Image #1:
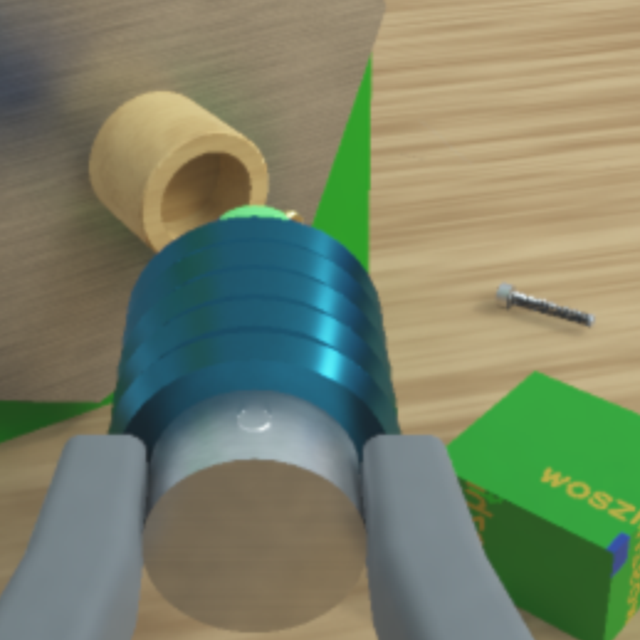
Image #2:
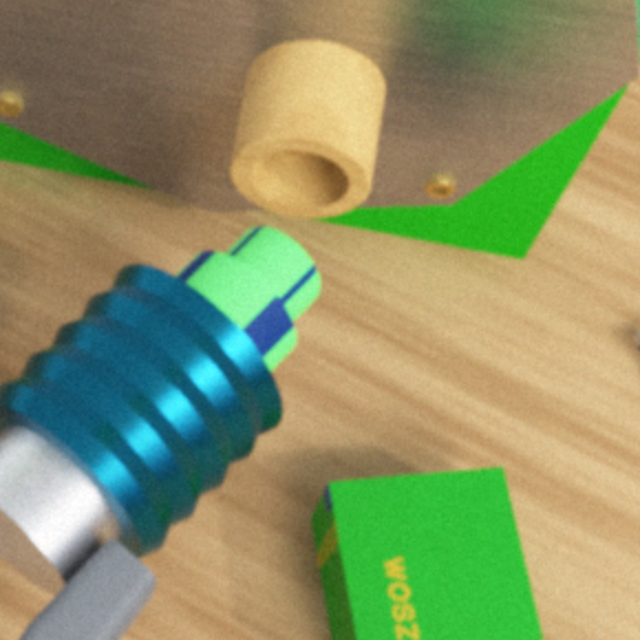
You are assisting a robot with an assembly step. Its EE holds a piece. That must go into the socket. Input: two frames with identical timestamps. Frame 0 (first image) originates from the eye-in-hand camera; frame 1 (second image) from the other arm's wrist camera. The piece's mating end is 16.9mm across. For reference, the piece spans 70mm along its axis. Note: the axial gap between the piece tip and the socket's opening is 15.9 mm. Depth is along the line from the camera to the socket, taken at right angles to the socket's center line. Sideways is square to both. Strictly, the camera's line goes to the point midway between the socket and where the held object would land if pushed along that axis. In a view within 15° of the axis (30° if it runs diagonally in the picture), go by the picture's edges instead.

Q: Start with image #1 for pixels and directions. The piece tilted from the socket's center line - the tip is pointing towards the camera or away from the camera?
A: away
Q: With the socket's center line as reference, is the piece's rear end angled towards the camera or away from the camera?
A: towards
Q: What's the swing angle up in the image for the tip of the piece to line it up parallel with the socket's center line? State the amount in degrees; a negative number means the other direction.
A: -23
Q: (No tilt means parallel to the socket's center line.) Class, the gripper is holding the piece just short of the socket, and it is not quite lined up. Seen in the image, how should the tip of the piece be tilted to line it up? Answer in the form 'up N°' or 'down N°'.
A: down 23°
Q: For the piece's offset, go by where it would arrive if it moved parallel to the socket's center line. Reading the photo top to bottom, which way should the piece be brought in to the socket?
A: Toward the top
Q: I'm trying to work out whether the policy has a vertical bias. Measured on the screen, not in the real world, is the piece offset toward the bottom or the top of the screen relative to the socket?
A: Bottom
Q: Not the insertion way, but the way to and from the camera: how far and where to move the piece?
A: 2 mm closer to the camera
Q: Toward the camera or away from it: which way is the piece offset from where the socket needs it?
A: Away
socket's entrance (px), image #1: [206, 199]
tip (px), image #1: [254, 249]
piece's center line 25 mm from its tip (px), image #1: [254, 333]
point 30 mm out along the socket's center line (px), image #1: [300, 274]
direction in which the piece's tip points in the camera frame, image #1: [0.00, -0.45, 0.89]
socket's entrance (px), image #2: [299, 180]
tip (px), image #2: [284, 262]
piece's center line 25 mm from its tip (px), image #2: [191, 355]
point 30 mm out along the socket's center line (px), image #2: [273, 326]
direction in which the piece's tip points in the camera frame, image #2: [0.68, -0.67, 0.31]
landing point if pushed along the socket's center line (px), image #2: [297, 186]
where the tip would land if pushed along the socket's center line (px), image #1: [207, 211]
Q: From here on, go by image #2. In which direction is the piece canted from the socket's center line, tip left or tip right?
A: right
